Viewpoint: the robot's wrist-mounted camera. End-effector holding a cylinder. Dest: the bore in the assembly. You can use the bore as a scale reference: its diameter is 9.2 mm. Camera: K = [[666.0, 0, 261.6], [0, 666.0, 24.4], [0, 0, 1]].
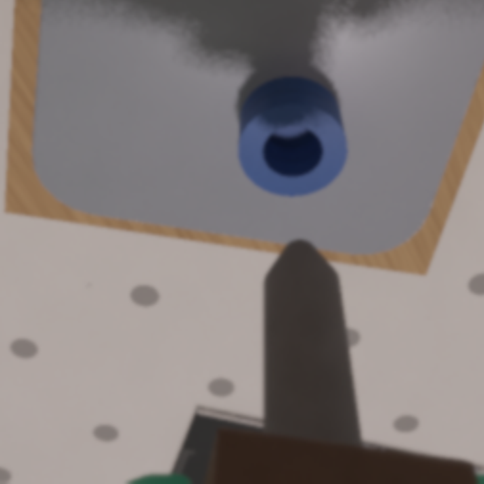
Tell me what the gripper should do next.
It's lined up and straight, so guide it straight in.
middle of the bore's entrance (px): (292, 152)
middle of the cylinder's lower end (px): (299, 252)
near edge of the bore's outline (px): (290, 126)
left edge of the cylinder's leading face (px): (283, 253)
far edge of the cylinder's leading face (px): (300, 264)
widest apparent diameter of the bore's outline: 61 px
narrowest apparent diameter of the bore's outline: 51 px
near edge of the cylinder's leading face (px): (298, 239)
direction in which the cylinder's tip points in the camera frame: [0.00, -0.40, 0.92]
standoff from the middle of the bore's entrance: 21.1 mm
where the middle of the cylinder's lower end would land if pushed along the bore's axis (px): (292, 152)
